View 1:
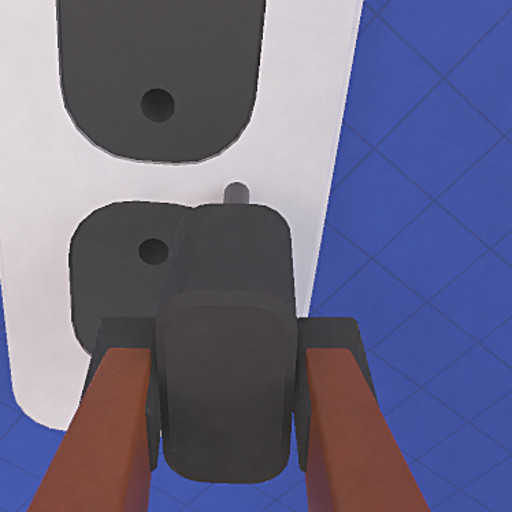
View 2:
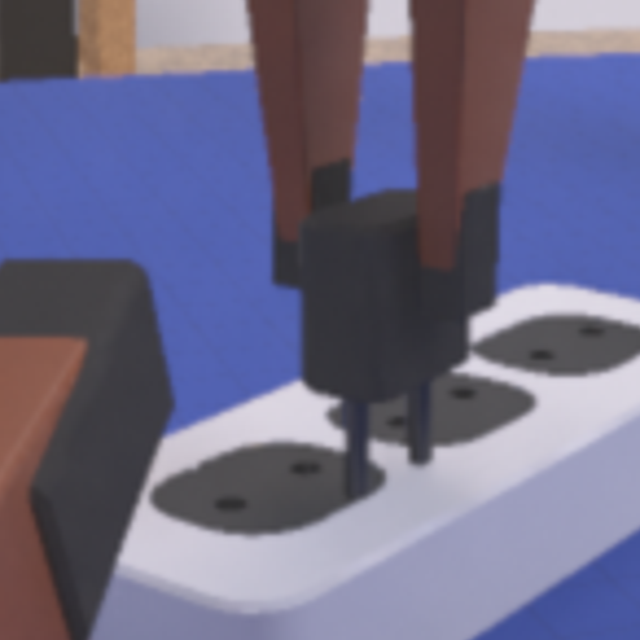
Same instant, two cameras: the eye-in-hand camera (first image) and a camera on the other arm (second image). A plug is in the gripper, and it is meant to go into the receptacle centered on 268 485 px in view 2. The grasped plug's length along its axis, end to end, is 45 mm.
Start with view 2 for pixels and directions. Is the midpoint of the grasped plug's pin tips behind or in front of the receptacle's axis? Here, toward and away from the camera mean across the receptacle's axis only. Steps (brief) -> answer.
View 2: tip at [389, 479], receptacle at [268, 485]
View 1: tip at [236, 242], receptacle at [152, 295]
Let g be the gap along the axis, d the offset away from view 2's camera, and s the offset to the right in view 2
s ≈ 19.6 mm
In view 2 it looks 0.7 mm out along the axis: 0.92 g + 0.38 d - 0.01 s = 0.7
In view 1 it looks -11.8 mm out along the axis: 0.55 g - 0.6 d - 0.59 s = -11.8
Solving: g = 0.6 mm, d = 0.9 mm
Final answer: Behind

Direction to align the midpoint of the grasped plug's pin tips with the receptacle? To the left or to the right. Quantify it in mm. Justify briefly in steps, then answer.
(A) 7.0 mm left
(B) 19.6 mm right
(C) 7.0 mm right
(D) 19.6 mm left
Tip at [389, 479], receptacle at [268, 485]
Gap along the axis ≈ 0.6 mm
Pushed straight in, it lands at [389, 482]
Its miss has a component of 120.9 px to the right
Scale that way ≈ 6.18 px/mm
Offset = 120.9 / 6.18 = 19.6 mm
Final answer: D

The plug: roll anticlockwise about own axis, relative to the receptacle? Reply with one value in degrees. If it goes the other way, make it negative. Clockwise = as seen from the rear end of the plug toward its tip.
5

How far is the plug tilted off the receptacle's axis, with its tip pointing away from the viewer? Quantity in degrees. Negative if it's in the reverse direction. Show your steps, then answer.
If it were straight, the plug would be seen about 68° from end-on
It's seen about 71° from end-on
Its rear end leans 71 - 68 = 3° away from the viewer, so its tip points toward the viewer
Final answer: -3

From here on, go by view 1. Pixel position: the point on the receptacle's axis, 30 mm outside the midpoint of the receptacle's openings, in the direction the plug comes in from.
[136, 400]

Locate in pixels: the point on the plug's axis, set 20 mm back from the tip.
[232, 300]

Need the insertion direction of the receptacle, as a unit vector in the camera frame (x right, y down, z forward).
[0.02, -0.58, 0.82]

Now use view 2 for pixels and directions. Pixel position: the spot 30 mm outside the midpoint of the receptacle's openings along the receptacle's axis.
[265, 307]

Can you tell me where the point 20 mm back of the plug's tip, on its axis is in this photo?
[388, 360]

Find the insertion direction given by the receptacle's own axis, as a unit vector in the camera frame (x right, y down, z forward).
[-0.05, 0.96, 0.28]

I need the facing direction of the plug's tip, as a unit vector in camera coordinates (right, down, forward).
[-0.03, 0.97, 0.24]

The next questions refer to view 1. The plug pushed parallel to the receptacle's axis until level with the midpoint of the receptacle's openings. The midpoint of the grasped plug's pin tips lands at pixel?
[236, 241]

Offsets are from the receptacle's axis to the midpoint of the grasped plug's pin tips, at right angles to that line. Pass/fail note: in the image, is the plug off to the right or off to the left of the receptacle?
Off to the right

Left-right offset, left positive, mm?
-14.6 mm

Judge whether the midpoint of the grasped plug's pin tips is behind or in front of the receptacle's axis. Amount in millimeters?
13.1 mm in front
